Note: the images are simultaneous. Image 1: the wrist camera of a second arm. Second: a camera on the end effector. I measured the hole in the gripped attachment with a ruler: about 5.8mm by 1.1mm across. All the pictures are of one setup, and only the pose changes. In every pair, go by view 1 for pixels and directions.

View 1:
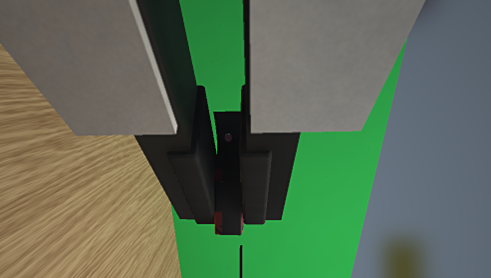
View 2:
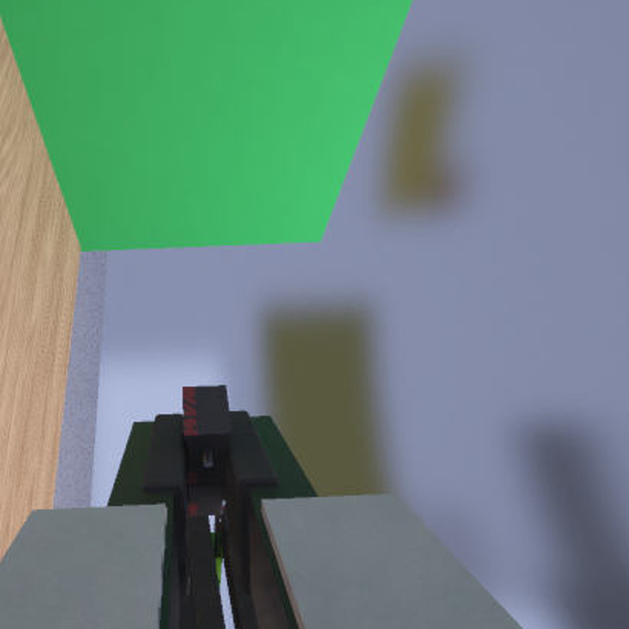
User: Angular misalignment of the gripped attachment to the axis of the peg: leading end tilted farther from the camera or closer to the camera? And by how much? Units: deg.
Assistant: 0°
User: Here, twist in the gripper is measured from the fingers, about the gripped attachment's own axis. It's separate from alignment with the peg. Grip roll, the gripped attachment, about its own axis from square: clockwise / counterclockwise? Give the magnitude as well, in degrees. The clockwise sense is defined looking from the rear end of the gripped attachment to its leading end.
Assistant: 0°
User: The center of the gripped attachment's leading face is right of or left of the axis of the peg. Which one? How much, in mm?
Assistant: left, 4 mm
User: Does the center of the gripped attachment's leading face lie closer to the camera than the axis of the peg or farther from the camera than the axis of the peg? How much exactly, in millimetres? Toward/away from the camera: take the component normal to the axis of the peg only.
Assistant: 0 mm
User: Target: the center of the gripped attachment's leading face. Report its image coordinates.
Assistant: (229, 231)

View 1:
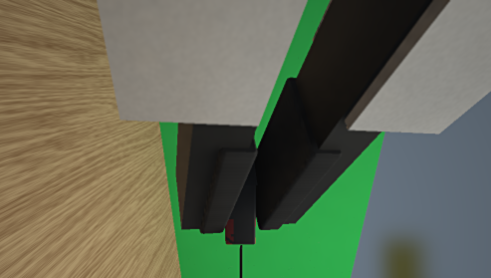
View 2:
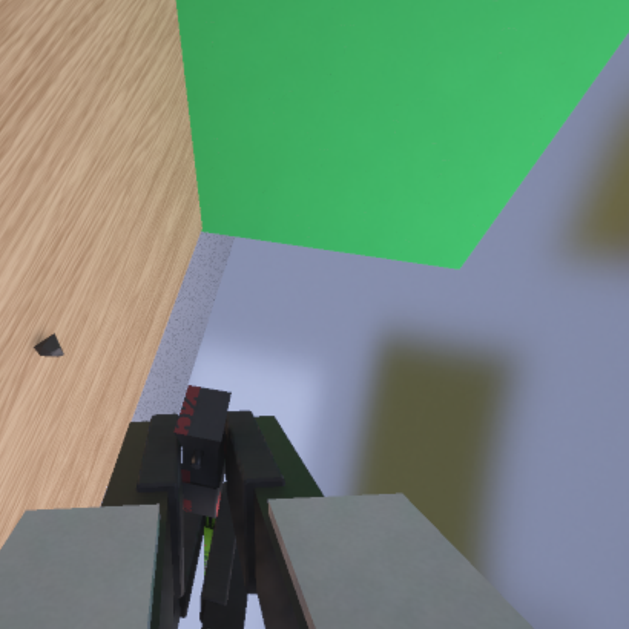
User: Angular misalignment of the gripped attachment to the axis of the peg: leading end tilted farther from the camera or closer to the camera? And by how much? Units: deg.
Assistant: farther, 1°
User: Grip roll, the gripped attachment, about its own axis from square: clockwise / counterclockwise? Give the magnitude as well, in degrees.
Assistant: clockwise, 16°
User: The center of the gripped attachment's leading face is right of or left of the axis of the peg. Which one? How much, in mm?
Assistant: 0 mm
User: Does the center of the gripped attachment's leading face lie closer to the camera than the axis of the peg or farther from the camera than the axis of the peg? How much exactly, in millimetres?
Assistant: closer, 9 mm
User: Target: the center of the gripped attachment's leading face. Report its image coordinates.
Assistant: (240, 239)

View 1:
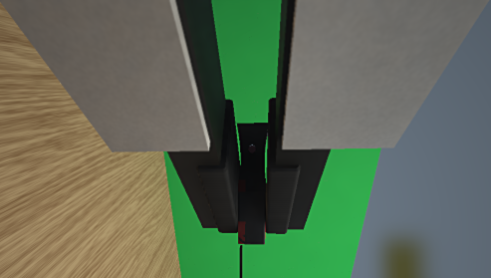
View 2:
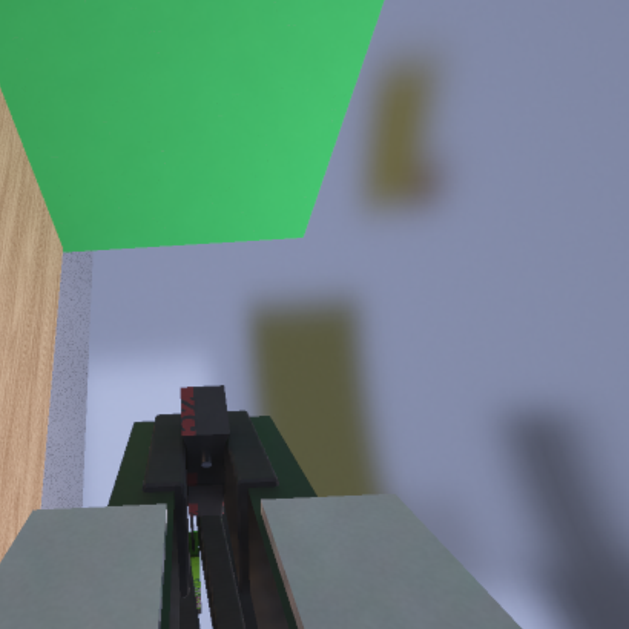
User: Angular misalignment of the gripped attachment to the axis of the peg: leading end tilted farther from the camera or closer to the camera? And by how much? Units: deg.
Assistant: 0°
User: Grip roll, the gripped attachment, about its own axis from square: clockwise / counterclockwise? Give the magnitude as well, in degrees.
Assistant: 0°
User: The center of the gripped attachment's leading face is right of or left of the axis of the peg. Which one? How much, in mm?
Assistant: right, 4 mm
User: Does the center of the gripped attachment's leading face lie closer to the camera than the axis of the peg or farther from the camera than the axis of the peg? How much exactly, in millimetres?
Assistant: farther, 1 mm
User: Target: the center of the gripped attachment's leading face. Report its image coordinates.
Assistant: (252, 240)

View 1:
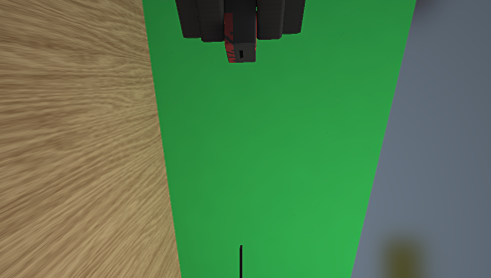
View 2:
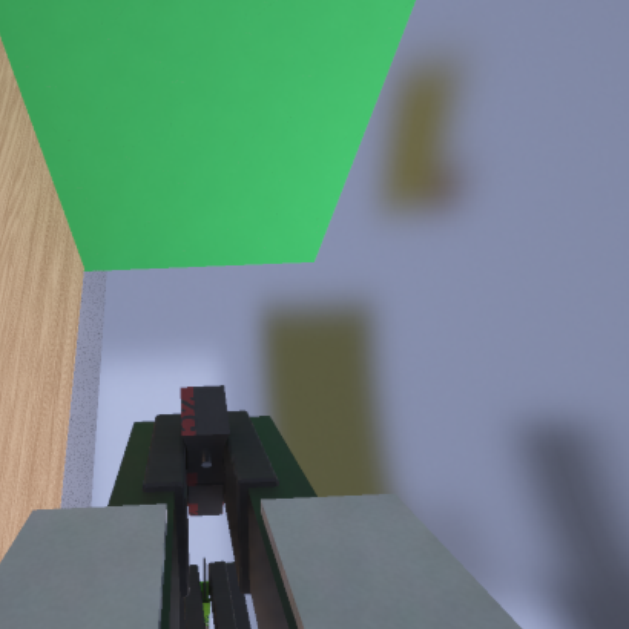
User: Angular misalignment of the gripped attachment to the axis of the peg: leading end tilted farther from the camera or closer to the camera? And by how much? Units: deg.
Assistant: 0°
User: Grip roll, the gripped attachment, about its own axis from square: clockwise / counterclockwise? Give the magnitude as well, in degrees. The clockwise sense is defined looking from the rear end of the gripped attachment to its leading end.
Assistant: 0°
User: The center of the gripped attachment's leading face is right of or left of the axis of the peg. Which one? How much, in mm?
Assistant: 0 mm
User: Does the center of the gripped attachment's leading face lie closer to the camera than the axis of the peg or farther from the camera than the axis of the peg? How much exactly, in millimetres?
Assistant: 0 mm
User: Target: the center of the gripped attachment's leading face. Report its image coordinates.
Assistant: (241, 54)
